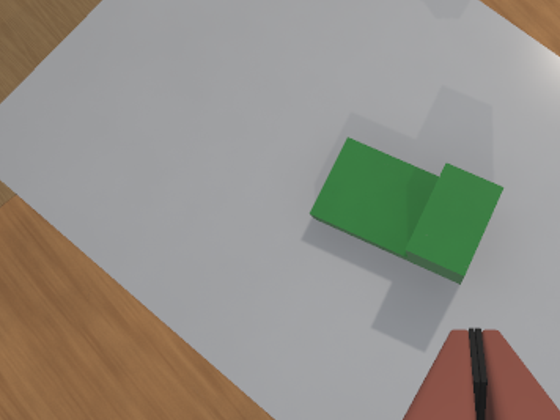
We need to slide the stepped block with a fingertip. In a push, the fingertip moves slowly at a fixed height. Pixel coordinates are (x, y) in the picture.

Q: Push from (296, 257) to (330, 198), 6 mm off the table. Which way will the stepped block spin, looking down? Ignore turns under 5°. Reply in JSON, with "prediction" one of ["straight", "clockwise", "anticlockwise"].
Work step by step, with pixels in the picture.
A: In the picture, it goes mostly up.
The center of mass is at (422, 215). Projected to the push's height, it's at (423, 219).
The push's line passes left of the center of mass.
Pushing up, left of the center of mass, turns it clockwise.
Answer: {"prediction": "clockwise"}
